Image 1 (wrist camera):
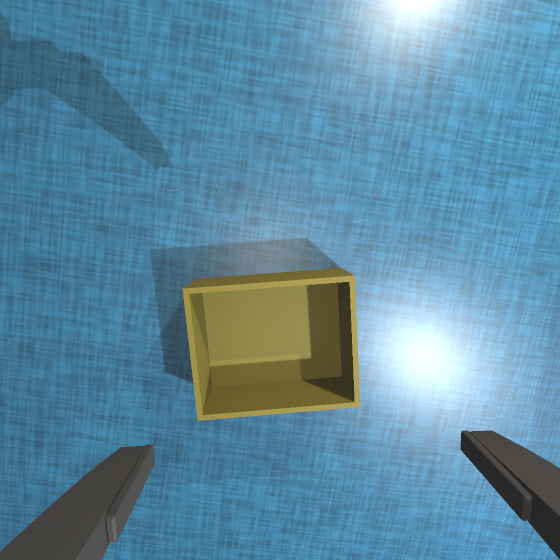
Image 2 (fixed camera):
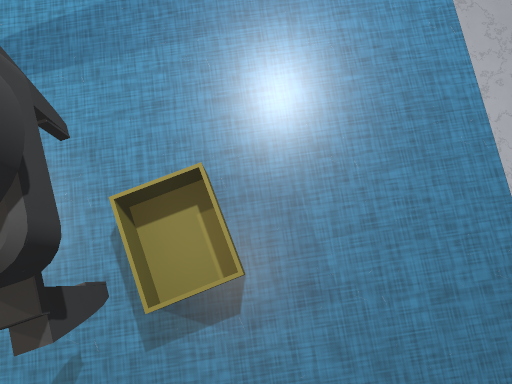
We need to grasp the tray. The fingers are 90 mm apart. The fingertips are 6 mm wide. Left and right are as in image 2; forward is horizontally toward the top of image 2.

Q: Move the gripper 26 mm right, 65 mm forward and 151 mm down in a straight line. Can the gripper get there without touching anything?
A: Yes.
